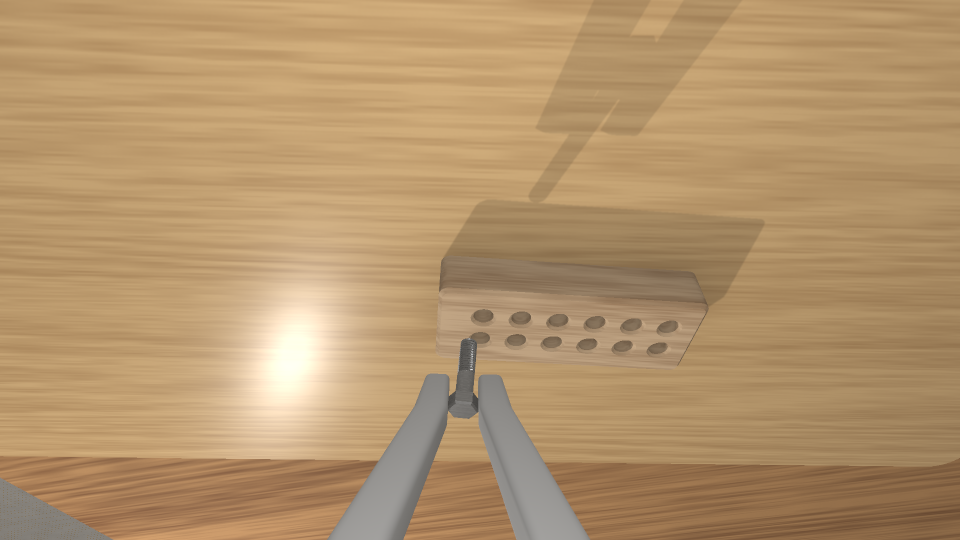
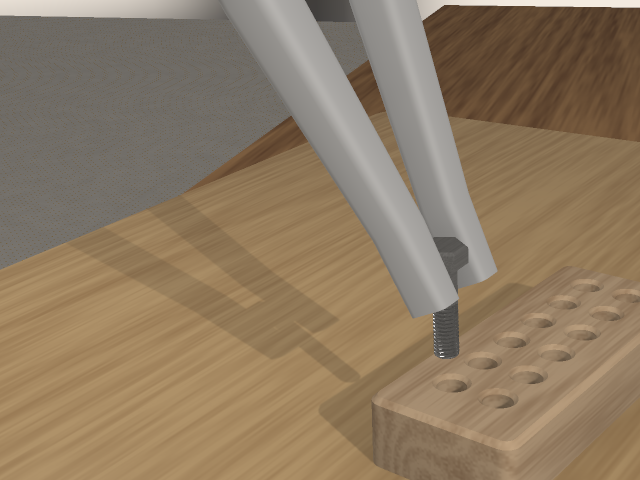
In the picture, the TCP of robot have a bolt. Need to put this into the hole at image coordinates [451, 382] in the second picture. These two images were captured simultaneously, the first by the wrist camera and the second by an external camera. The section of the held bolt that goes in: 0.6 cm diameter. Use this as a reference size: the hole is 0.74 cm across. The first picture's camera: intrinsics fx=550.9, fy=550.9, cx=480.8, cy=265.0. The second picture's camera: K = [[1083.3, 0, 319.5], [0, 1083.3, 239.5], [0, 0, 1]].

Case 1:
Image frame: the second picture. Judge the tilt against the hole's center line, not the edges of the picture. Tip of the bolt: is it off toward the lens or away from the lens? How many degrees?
Away from the lens, 3.4°
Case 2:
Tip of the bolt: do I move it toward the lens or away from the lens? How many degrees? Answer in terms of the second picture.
Toward the lens, 3.4°
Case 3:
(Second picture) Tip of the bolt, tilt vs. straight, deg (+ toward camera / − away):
-3.4°
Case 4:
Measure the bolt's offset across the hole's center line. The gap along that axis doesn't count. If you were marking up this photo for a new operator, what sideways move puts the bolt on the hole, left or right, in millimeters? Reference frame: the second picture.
Right, 1.2 mm
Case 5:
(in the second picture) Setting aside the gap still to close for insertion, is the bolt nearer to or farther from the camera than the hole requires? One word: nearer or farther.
nearer
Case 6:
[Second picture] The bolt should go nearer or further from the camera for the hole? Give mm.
Further, 5.3 mm.
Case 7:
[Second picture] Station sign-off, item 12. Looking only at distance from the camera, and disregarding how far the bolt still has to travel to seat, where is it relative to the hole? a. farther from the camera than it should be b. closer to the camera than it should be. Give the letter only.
b
